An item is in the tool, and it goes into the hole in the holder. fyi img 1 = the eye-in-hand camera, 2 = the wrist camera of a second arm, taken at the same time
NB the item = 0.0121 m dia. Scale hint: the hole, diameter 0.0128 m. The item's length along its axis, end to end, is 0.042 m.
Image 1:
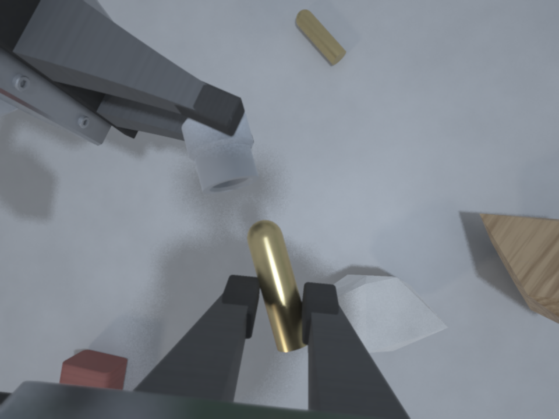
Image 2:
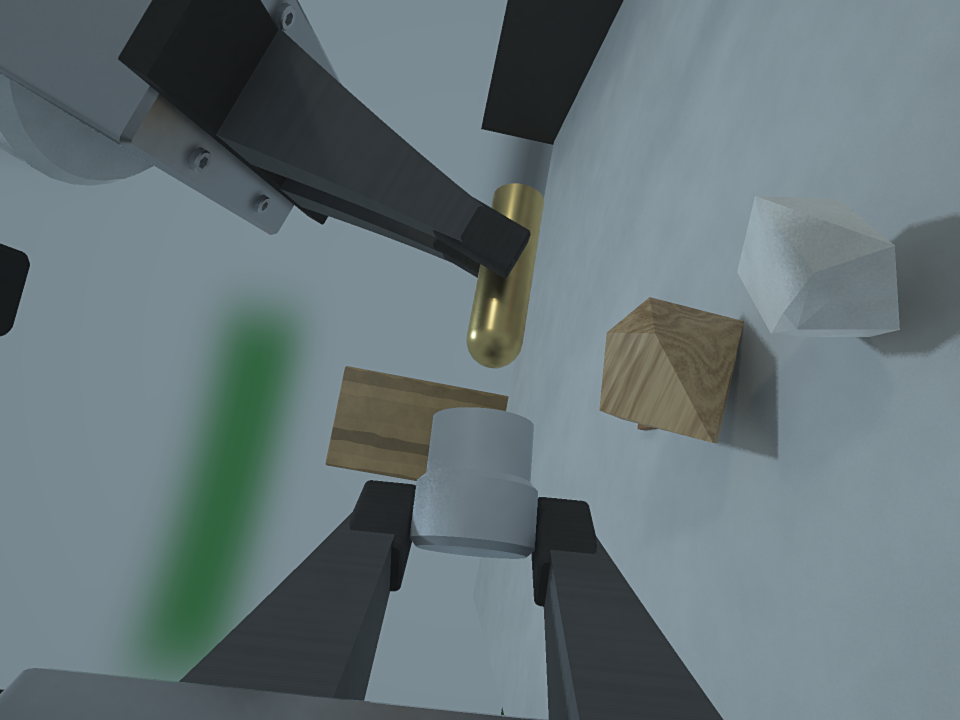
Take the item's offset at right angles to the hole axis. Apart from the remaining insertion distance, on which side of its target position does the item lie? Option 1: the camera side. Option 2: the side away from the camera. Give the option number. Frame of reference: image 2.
2

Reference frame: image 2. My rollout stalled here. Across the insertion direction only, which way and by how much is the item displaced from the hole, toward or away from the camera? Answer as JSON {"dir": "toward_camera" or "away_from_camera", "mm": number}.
{"dir": "away_from_camera", "mm": 6.3}

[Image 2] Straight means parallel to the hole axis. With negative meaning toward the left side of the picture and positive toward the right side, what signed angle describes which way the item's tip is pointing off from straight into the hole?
-4°

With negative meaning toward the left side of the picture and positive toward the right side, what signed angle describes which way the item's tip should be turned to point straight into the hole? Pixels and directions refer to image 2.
+4°
